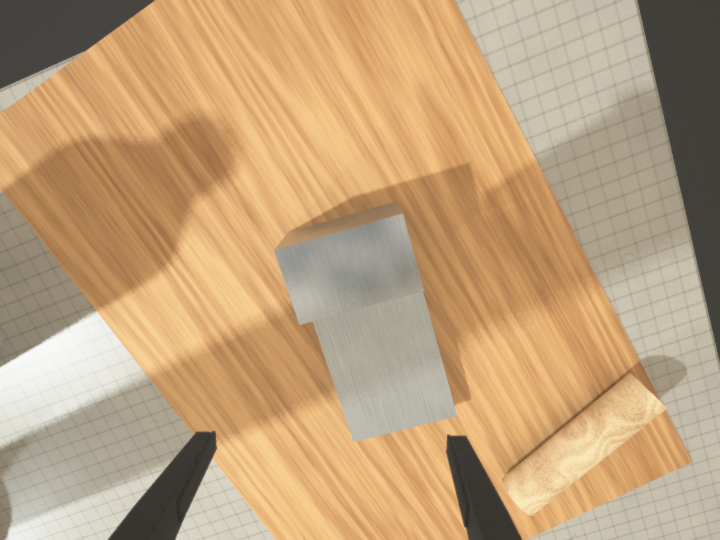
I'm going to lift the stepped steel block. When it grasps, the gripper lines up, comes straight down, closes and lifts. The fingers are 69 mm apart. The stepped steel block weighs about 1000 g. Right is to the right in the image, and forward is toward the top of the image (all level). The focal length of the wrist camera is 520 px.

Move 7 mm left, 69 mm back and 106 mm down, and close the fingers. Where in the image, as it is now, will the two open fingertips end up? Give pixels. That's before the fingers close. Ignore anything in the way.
[269, 438] and [399, 439]

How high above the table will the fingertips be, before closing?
16 mm

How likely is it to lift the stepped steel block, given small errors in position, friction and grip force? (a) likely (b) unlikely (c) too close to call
b

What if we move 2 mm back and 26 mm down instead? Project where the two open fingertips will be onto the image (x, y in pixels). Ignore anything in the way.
[237, 403] and [435, 405]

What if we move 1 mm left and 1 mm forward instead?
[214, 435] and [444, 439]

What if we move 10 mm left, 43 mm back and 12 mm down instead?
[206, 529] and [406, 532]

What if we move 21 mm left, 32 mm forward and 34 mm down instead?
[175, 302] and [374, 304]

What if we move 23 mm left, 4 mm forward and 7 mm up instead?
[128, 440] and [369, 443]

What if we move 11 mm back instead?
[219, 471] and [444, 474]
